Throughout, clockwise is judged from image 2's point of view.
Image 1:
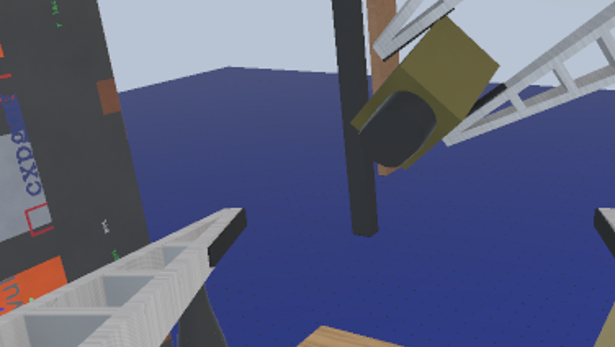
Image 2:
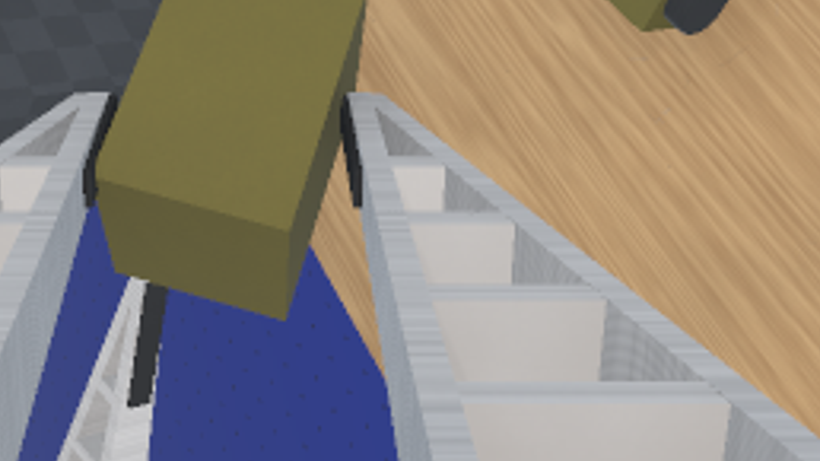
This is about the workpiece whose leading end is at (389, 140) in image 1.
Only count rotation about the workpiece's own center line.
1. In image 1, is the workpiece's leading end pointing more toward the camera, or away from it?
toward
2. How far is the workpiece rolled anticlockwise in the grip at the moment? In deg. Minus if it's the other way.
-16.9
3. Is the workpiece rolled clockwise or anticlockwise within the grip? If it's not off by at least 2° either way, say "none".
clockwise
